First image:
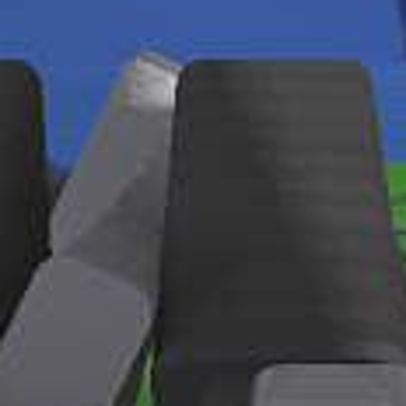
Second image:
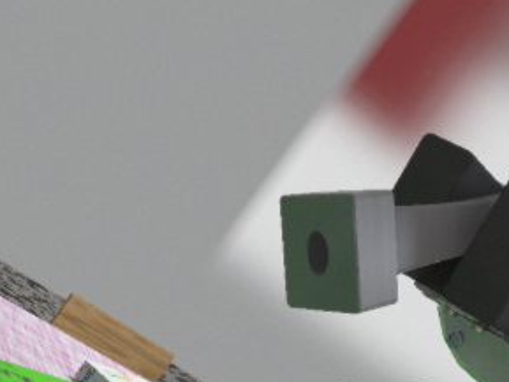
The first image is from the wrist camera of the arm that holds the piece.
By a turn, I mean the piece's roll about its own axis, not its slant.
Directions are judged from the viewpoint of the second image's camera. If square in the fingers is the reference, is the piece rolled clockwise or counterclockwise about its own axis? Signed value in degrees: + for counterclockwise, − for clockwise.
+26
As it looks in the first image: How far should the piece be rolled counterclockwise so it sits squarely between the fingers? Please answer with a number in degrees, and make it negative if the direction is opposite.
+26
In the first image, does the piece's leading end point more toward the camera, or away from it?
Away
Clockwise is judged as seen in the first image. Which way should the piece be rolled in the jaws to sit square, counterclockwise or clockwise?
Counterclockwise
